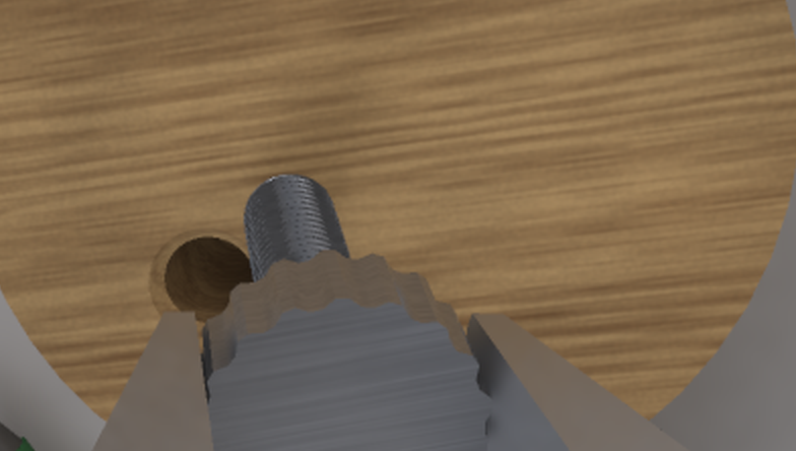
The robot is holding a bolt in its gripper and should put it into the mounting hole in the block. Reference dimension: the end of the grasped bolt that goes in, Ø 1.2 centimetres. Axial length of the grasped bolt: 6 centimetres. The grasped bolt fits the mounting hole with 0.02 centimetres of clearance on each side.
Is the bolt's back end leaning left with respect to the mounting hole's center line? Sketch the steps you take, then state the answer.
Tip at [288, 215]
50 mm back along its center line: [331, 390]
If it were straight, that would be at [237, 373]
The difference has a component of 94.6 px right
At about 9.89 px/mm, that's 94.6 / 9.89 = 9.6 mm
Its back end leans asin(9.6 / 50) = 11° that way, so its tip points left
=> No

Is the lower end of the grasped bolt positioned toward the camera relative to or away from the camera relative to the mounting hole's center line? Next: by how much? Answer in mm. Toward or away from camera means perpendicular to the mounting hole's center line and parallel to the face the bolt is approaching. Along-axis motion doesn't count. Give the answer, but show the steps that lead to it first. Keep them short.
Tip at [288, 215], mounting hole at [208, 285]
Gap along the axis ≈ 1.2 mm
Pushed straight in, it lands at [289, 212]
Its miss has a component of 96.7 px toward the camera
Scale that way ≈ 7.14 px/mm
Offset = 96.7 / 7.14 = 13.5 mm
=> Toward, 13.5 mm

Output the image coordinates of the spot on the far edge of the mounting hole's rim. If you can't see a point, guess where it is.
[193, 325]

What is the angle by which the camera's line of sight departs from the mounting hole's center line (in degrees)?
23 deg

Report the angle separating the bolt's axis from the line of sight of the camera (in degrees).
21 deg

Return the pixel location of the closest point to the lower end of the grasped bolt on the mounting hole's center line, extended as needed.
[206, 288]

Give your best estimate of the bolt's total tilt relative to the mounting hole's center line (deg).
11 deg
